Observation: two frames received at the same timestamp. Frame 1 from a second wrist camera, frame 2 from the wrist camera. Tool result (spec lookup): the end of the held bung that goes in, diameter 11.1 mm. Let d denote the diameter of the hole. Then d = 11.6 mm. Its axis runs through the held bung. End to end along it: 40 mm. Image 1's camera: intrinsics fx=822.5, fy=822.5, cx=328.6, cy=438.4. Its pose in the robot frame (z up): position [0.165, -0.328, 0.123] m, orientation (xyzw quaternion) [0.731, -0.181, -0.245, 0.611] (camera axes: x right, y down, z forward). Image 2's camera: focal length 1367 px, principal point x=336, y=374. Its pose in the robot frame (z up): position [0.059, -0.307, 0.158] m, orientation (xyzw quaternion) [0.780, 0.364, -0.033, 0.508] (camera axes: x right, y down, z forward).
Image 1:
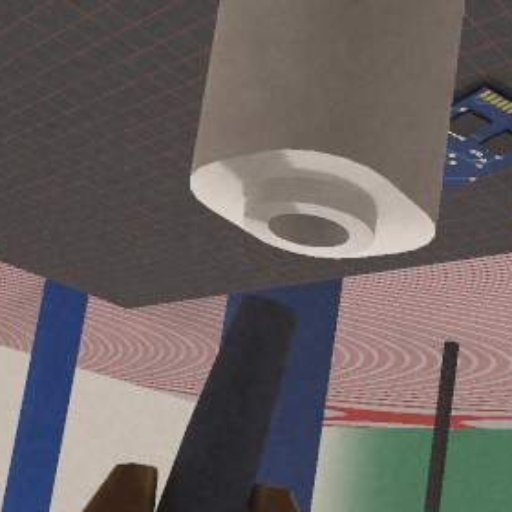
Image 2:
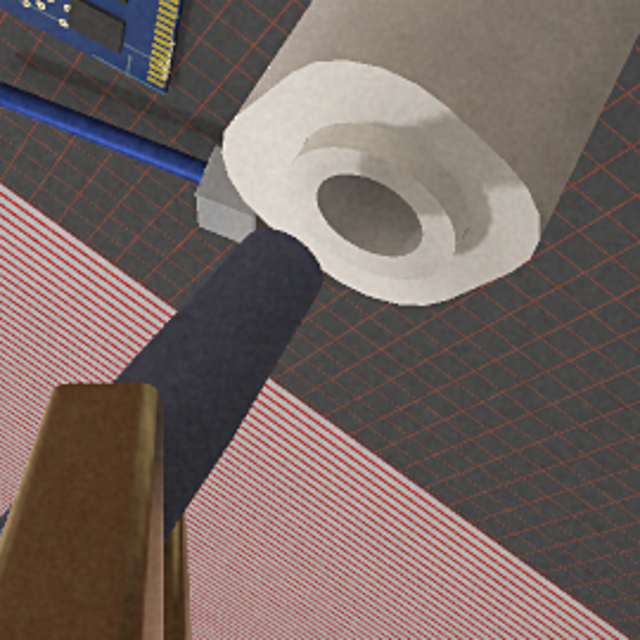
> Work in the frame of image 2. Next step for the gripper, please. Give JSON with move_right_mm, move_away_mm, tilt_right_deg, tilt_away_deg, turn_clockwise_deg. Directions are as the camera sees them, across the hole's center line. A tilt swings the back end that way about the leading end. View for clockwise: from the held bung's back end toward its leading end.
{"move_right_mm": 4.9, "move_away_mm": 1.3, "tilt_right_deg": 4, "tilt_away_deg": 9, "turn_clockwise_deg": 0}
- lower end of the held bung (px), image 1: x=270, y=308
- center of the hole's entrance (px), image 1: x=308, y=231
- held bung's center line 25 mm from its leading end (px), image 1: x=213, y=475
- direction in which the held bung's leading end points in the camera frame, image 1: [0.30, -0.94, 0.17]
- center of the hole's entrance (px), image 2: x=369, y=216
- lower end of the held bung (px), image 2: x=282, y=265
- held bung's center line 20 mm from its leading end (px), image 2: x=176, y=407
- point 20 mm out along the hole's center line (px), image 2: x=280, y=370
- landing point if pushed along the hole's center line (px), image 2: x=330, y=184
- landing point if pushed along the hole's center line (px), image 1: x=281, y=235
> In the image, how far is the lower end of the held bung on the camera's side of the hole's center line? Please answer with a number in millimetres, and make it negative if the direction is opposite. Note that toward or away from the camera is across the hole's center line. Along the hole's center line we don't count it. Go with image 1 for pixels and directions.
-3.4
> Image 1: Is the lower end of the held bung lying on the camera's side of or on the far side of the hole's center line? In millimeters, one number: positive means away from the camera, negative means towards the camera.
3.4
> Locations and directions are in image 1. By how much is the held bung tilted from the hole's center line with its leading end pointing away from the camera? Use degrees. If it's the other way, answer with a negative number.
1.3
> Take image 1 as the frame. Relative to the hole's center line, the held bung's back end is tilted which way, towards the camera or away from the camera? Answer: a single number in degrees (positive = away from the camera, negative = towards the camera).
-1.3
